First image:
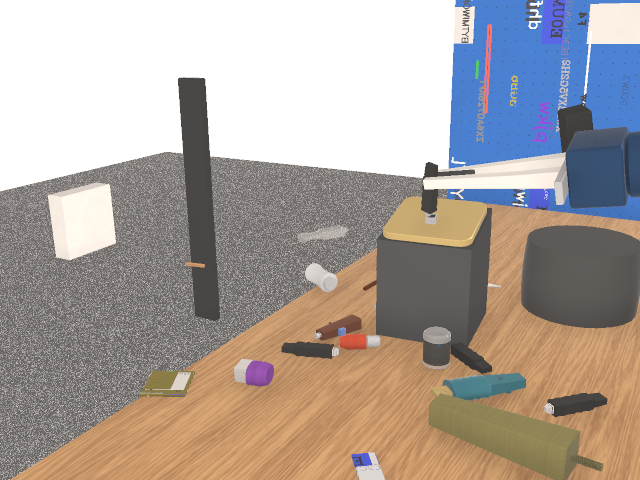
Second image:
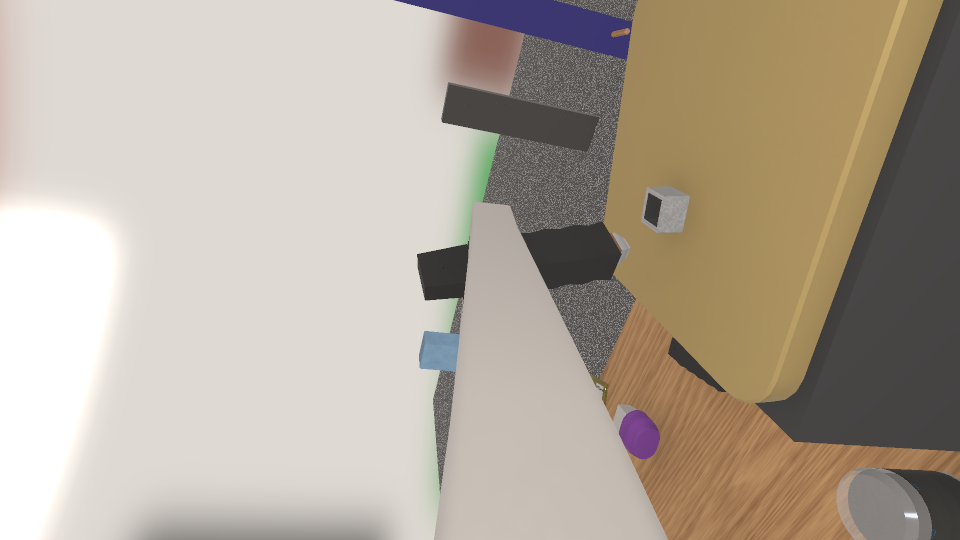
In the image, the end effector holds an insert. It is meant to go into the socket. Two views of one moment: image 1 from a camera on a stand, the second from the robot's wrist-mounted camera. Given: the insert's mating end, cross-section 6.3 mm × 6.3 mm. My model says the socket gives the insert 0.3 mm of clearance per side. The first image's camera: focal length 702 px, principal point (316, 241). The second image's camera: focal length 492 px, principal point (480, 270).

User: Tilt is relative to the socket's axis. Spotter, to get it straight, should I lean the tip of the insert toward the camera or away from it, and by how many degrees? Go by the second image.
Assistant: Toward the camera, 4°

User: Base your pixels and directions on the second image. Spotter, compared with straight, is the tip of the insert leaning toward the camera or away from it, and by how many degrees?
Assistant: Away from the camera, 4°

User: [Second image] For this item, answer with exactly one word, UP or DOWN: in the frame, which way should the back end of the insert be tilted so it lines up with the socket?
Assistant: UP

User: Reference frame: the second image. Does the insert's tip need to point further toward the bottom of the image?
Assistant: Yes

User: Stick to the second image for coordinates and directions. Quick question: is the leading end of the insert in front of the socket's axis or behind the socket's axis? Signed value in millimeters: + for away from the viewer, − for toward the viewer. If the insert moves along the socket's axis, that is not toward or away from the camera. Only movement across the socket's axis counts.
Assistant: 3.7

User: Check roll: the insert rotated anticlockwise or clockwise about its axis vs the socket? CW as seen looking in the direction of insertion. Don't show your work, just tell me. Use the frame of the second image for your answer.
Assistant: Clockwise

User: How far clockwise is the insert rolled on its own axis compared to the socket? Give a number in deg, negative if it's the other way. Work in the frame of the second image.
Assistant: 25

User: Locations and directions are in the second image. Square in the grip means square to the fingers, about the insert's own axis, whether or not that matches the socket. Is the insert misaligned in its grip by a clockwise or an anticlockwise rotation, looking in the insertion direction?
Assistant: Clockwise

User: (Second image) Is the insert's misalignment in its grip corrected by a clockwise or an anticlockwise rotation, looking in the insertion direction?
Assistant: Anticlockwise

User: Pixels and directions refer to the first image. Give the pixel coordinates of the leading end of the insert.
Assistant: (428, 215)

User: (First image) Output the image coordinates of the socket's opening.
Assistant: (431, 215)

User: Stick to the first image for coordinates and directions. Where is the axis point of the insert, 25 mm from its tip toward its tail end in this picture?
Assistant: (430, 192)

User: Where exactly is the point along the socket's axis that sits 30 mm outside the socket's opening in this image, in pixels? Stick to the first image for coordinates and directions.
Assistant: (431, 187)

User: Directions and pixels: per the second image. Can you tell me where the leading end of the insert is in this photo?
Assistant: (625, 247)

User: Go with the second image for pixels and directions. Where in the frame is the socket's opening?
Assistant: (652, 209)

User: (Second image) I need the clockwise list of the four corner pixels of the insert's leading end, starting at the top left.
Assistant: (624, 238), (630, 248), (626, 257), (621, 247)

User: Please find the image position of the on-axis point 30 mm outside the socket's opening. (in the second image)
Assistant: (540, 211)

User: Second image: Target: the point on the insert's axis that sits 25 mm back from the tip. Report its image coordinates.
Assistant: (537, 260)

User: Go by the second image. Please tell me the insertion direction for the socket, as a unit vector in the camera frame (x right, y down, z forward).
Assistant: [0.99, -0.04, 0.16]

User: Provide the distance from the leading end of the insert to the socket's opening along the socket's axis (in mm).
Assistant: 5.6 mm

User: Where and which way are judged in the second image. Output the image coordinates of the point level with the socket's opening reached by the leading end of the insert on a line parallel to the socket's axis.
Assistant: (645, 247)

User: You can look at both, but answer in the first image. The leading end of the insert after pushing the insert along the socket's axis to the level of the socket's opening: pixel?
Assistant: (428, 220)

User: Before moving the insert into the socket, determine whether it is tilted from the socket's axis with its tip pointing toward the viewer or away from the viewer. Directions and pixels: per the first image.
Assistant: Away

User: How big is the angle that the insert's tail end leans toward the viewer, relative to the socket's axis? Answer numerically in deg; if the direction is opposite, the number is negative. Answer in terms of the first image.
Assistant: 5
